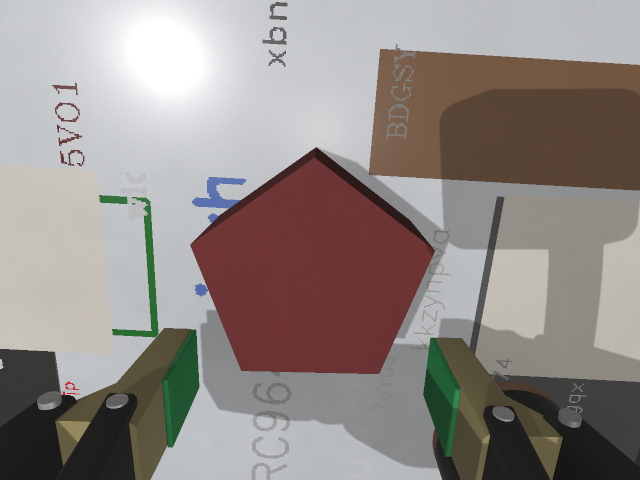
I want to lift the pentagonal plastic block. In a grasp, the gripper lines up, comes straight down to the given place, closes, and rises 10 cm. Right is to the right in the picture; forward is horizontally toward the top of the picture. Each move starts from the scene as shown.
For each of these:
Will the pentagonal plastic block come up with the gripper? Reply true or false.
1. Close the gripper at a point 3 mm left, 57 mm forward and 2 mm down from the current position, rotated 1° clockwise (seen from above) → false
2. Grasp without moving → true
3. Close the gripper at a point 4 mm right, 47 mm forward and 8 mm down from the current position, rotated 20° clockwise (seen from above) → true
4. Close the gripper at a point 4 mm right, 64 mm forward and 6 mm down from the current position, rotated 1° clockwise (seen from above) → false
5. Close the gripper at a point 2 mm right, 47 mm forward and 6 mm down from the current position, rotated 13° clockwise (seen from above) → true
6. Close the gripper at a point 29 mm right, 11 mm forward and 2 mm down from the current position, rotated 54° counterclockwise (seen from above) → false
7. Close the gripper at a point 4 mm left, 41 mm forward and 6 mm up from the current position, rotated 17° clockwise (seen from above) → true
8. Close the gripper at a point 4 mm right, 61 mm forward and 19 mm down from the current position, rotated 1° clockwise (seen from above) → false
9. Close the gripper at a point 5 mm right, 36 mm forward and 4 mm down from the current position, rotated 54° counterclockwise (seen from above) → false
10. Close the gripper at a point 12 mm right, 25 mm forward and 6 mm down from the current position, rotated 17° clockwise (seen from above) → false
